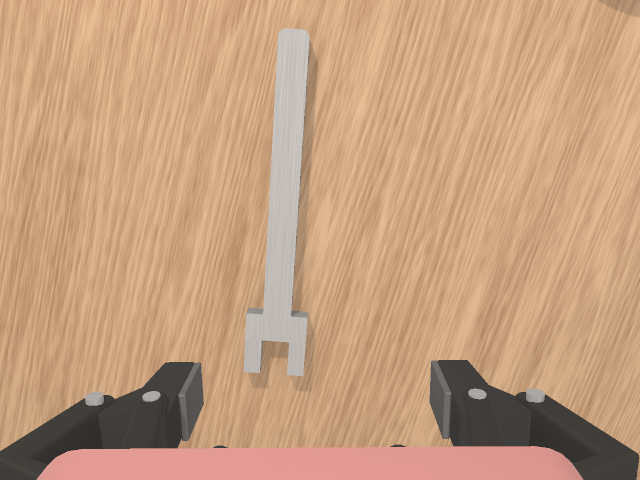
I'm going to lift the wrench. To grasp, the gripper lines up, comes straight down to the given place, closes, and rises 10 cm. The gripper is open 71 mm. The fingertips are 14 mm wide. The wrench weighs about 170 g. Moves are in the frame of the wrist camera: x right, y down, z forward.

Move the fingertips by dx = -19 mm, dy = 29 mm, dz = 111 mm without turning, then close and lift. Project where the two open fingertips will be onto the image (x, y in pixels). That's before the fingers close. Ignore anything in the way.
(212, 381) and (349, 380)

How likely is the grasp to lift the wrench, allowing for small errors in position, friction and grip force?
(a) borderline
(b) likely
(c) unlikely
a

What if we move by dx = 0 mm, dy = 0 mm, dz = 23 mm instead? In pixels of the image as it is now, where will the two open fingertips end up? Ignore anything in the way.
(216, 365) and (416, 364)
